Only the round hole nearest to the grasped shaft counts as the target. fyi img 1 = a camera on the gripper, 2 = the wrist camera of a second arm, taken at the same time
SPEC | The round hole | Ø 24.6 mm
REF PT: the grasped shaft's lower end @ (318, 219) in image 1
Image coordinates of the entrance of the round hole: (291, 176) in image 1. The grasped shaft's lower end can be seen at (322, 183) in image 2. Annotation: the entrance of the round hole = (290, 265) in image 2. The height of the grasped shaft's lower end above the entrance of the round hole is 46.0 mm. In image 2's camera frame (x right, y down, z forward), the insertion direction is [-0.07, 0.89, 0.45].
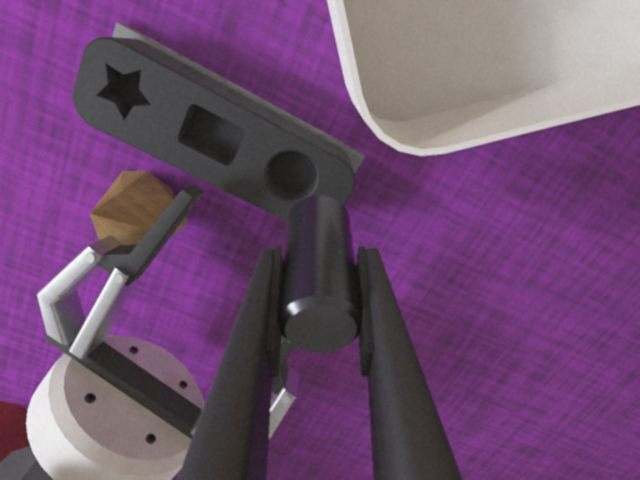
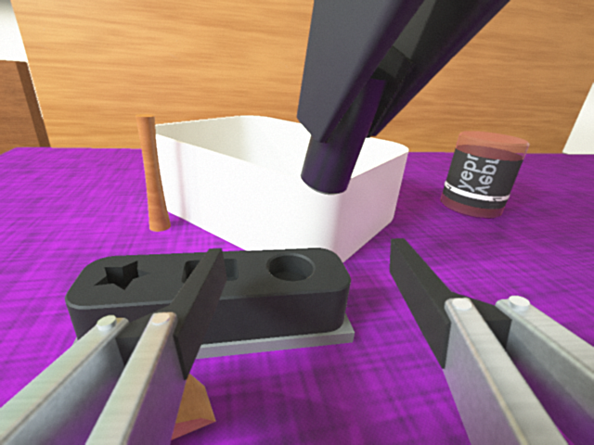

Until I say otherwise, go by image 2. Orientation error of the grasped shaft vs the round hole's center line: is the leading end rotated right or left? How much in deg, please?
10 degrees left
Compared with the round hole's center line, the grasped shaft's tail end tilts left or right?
Right
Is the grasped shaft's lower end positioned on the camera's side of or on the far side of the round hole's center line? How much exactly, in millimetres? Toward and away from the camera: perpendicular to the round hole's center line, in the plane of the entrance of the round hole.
6.3 mm to the far side
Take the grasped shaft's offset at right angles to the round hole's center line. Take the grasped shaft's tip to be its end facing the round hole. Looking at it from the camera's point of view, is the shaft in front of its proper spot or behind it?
behind
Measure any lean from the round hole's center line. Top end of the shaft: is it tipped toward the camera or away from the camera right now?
toward
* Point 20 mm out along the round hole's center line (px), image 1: (288, 189)
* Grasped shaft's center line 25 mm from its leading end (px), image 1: (319, 261)
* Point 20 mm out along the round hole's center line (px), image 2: (293, 233)
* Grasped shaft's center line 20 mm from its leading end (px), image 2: (334, 146)
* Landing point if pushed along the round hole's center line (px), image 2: (313, 261)
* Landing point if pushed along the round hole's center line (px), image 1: (318, 184)
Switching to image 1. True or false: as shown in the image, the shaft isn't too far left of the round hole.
True
